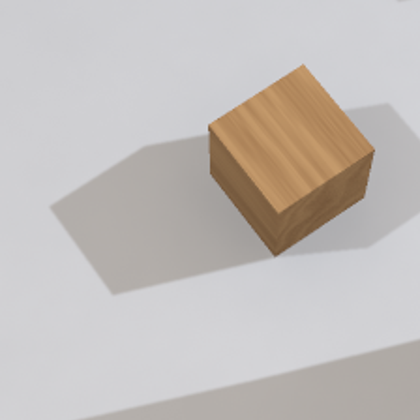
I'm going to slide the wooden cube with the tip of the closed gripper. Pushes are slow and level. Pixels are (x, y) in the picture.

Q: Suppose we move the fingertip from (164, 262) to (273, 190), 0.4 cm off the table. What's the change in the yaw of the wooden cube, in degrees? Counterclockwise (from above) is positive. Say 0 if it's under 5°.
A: 0
